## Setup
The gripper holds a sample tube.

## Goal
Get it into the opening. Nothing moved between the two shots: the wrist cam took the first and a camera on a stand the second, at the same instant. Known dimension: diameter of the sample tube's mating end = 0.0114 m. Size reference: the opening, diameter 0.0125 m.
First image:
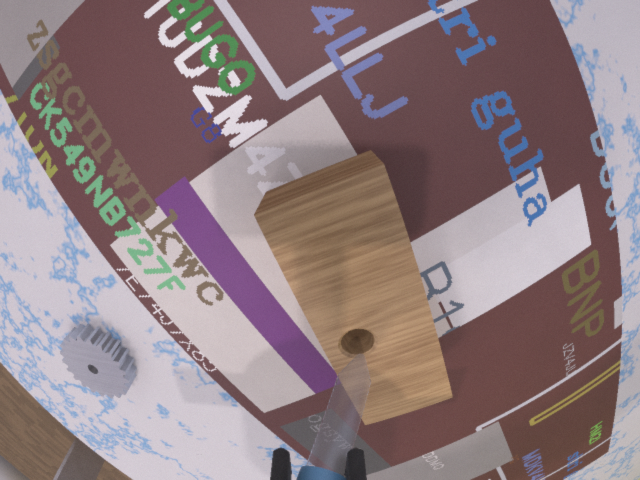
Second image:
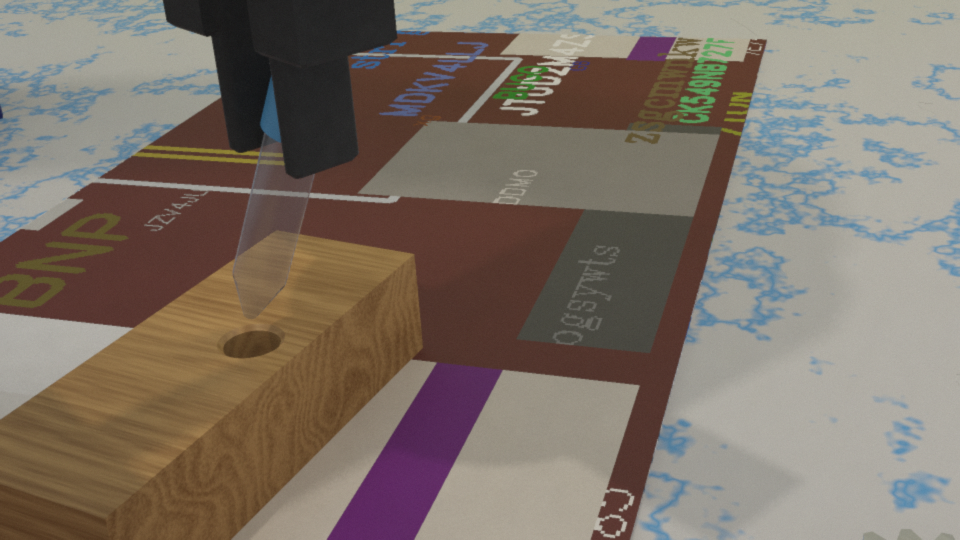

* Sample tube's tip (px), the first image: (361,356)
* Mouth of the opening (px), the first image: (358,343)
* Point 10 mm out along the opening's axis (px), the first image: (360,362)
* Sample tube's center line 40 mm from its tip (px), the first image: (329,458)
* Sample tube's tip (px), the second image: (250,315)
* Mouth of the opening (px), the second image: (251,340)
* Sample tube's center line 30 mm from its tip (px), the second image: (279,198)
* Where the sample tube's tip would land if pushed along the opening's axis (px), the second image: (253,337)
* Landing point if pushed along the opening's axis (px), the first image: (359,346)

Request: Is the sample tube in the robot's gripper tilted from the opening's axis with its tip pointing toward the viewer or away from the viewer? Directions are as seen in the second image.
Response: Away

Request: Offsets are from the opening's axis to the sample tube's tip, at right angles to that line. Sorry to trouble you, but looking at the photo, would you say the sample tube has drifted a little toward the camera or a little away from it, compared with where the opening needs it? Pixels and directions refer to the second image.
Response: away

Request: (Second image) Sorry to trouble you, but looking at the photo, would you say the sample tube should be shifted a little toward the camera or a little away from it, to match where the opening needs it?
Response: toward

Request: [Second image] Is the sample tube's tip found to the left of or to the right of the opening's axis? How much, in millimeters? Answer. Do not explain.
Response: Right, 0.7 mm

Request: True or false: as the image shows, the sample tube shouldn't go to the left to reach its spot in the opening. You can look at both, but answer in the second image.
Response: False

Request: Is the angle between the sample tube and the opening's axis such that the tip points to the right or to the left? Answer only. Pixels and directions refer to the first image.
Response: Right

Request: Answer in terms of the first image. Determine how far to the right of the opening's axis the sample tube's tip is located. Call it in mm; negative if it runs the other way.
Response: 0.4

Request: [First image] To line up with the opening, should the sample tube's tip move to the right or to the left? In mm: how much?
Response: Left, 0.4 mm
